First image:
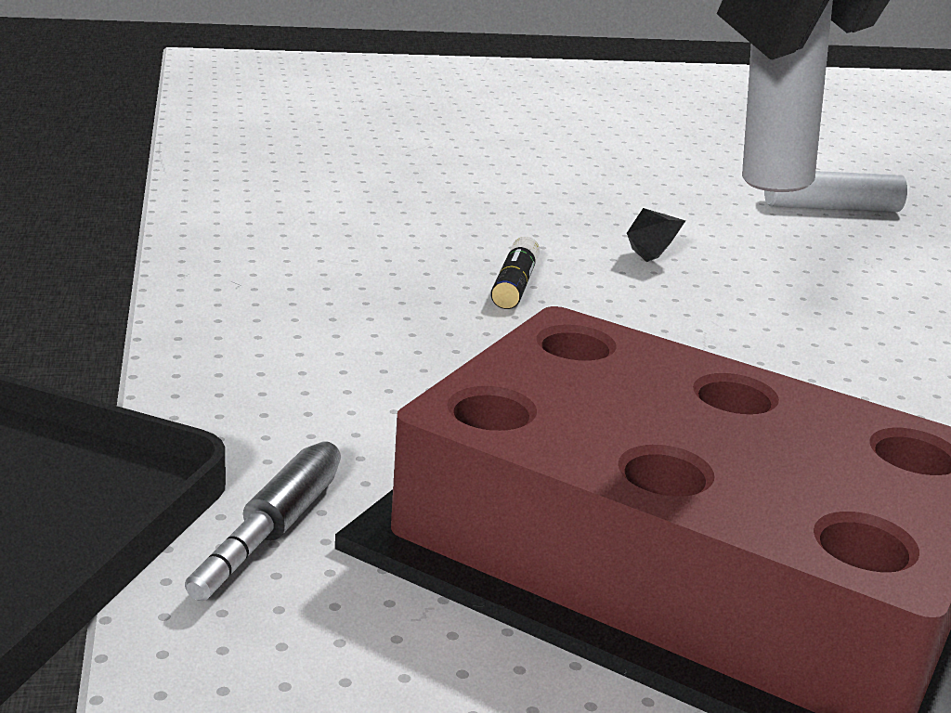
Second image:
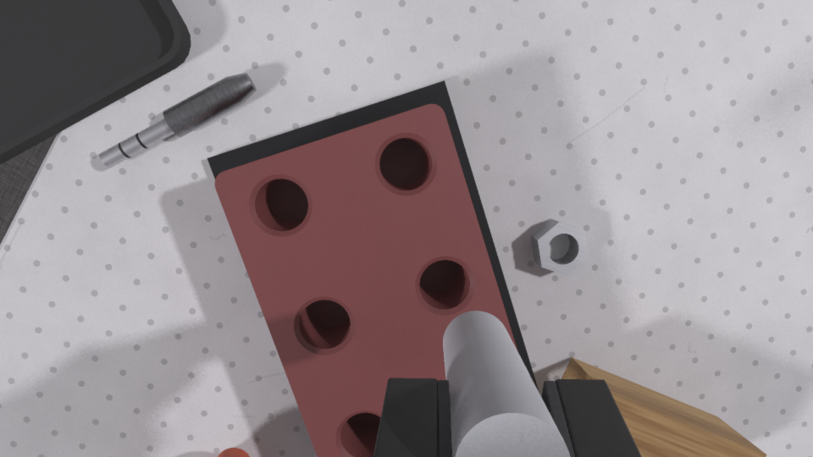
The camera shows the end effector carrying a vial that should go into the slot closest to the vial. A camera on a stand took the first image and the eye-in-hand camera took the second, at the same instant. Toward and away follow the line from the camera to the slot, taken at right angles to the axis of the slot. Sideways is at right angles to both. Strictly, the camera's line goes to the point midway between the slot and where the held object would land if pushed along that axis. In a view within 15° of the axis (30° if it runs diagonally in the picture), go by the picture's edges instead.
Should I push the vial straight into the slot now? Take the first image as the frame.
No. Tilt the vial's back end 5.8° right and 3.2° to the far side, pivoting on its tip. Then slide it straight in.
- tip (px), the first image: x=778, y=180
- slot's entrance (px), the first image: x=735, y=393
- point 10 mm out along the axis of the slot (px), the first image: x=742, y=357
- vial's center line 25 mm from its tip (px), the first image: x=787, y=71
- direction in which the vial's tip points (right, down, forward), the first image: [0.04, 0.88, 0.48]
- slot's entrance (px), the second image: x=445, y=285
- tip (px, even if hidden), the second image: x=475, y=341
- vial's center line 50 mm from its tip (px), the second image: x=503, y=439
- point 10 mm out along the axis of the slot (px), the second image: x=449, y=293
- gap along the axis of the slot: 55 mm
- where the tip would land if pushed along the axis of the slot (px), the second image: x=445, y=286
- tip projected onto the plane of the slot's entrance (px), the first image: x=736, y=393
